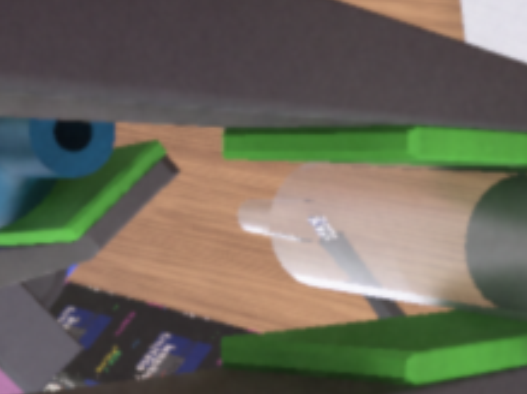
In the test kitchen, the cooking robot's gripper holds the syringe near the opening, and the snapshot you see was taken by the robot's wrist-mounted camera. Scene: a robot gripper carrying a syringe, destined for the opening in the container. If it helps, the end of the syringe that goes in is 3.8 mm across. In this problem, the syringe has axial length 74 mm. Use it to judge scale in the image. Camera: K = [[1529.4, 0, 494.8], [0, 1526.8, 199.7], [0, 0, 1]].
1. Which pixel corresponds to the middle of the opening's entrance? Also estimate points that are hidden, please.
(73, 131)

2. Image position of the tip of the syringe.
(251, 214)

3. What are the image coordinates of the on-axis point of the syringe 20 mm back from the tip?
(365, 226)

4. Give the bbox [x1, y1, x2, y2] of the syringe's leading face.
[237, 199, 266, 230]

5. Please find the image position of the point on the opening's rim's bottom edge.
(73, 152)

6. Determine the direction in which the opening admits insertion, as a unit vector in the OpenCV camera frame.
[-0.62, -0.01, 0.79]

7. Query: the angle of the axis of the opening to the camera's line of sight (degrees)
22.8

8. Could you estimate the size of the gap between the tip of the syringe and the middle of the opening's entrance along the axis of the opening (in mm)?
25.8

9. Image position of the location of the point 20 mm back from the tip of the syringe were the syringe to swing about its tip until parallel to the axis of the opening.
(367, 219)

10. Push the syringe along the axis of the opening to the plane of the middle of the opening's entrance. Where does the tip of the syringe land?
(134, 210)

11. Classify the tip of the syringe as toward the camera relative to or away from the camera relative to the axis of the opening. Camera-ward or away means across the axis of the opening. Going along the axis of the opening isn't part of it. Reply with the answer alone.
away

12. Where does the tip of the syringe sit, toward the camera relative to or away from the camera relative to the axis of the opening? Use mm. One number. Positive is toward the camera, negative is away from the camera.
-6.9

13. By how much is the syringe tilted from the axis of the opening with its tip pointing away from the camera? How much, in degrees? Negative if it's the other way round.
0.8

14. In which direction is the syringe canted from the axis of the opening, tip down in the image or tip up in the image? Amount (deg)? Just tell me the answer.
1.7° up

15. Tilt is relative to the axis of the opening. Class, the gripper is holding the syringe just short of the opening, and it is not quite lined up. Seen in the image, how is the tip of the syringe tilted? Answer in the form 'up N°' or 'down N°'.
up 1.7°

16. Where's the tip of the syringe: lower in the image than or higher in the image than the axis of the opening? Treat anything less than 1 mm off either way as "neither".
lower

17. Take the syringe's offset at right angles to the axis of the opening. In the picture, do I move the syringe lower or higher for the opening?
Move it higher in the picture.
